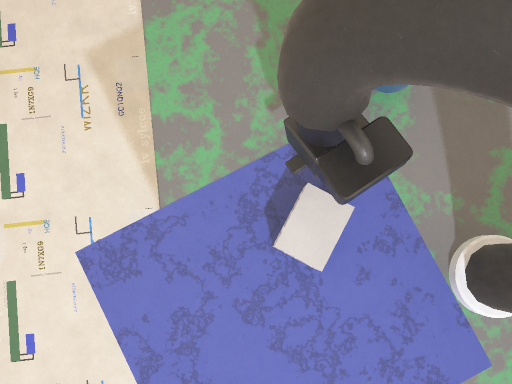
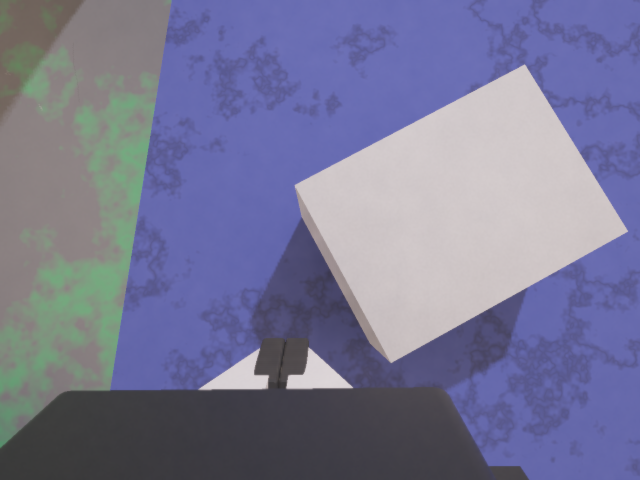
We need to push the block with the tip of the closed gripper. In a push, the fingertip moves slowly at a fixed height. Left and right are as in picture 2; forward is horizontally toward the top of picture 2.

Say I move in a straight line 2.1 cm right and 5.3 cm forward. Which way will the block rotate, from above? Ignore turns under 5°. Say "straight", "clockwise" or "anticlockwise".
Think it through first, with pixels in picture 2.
The push goes from (286, 360) to (356, 185).
In picture 2, it goes mostly up.
The center of mass is at (437, 222). Projected to the push's height, it's at (446, 216).
The push's line passes left of the center of mass.
Pushing up, left of the center of mass, turns it clockwise.
Answer: clockwise
